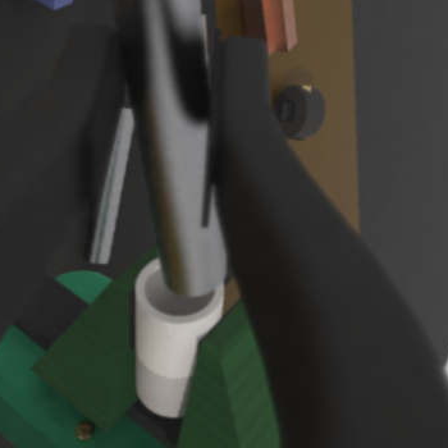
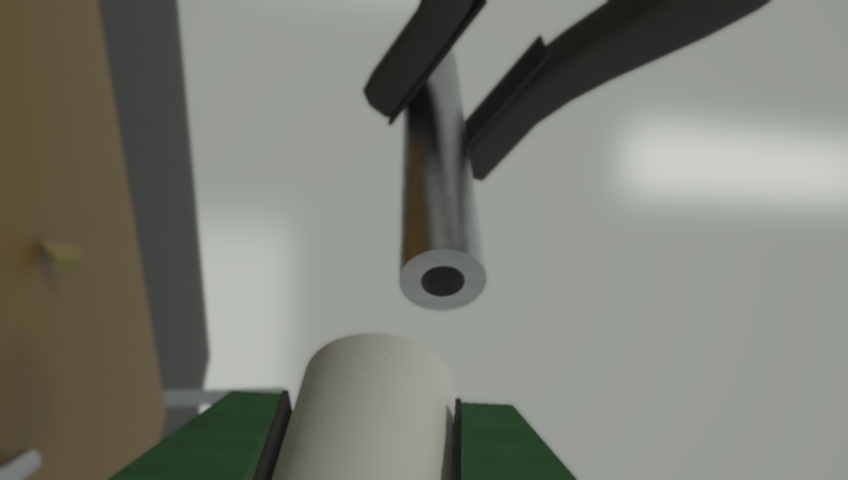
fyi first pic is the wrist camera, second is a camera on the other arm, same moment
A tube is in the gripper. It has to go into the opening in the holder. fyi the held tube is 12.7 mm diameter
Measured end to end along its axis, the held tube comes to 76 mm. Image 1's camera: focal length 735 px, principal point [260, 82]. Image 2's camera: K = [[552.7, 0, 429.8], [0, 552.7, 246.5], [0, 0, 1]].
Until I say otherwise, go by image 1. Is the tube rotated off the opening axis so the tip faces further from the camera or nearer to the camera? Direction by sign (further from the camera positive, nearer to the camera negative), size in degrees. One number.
3

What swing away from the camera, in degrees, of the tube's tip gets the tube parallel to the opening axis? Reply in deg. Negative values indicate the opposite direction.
-3

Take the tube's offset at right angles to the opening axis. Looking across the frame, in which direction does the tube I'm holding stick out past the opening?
To the right.

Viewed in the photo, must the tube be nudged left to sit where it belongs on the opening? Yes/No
Yes

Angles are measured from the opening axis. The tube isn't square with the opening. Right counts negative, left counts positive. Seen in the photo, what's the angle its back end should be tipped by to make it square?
-7°

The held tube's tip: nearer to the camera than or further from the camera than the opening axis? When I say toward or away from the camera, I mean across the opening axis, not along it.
nearer

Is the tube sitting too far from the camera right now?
No
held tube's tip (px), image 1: [194, 269]
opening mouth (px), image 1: [180, 286]
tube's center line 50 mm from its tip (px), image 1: [165, 62]
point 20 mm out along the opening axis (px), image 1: [183, 220]
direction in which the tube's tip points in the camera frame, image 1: [0.04, 0.79, 0.61]
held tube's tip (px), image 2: [442, 281]
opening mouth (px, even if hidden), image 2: [379, 387]
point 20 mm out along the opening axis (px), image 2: [394, 287]
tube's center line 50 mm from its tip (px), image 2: [433, 112]
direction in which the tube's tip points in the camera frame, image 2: [0.02, 0.67, -0.74]
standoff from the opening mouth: 16 mm
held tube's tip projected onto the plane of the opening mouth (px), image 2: [439, 362]
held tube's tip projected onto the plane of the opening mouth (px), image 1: [191, 320]
